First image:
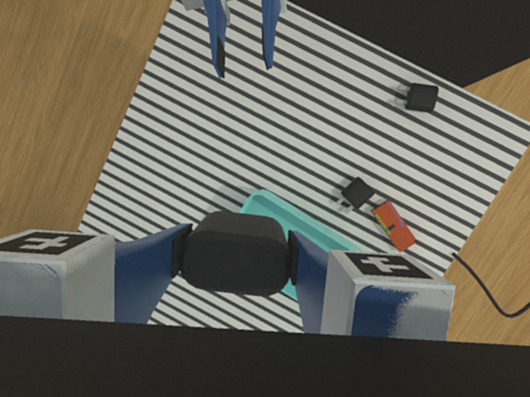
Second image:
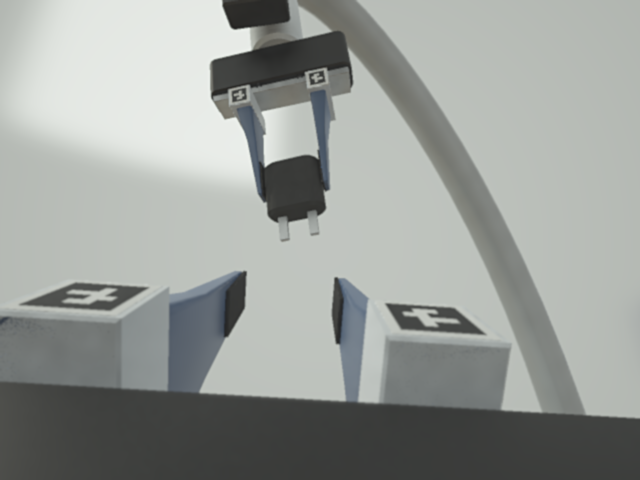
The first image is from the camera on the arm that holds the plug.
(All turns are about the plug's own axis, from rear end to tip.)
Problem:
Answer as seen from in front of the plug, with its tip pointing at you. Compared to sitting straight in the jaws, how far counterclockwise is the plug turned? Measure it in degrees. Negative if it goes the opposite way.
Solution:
2.9

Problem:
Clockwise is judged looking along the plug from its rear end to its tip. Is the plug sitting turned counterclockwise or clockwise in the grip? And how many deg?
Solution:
clockwise, 2.9 deg

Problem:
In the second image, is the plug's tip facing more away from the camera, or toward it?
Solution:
toward

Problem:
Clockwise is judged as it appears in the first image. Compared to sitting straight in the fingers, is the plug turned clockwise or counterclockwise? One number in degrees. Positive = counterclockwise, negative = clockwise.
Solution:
-2.9
